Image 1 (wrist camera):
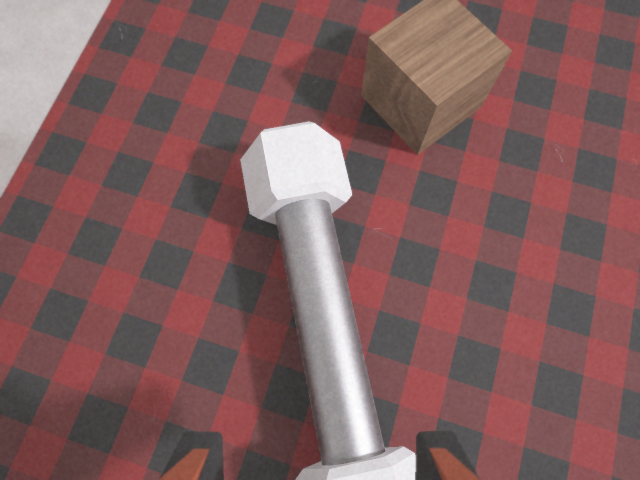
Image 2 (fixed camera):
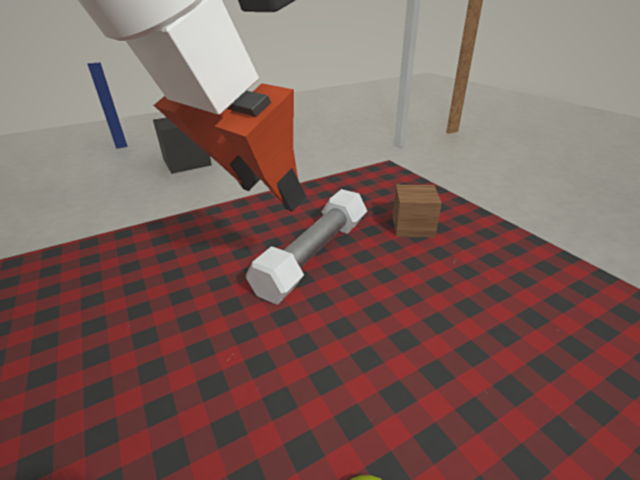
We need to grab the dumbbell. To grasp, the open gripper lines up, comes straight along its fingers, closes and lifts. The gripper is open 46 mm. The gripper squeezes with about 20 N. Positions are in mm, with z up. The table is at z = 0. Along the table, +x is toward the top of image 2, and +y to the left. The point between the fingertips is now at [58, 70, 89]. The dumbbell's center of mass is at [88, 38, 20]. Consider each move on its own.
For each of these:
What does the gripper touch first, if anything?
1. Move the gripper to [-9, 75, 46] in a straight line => Nothing
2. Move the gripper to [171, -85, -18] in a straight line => The dumbbell
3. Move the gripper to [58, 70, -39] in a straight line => The dumbbell
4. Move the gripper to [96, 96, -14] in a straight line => The dumbbell
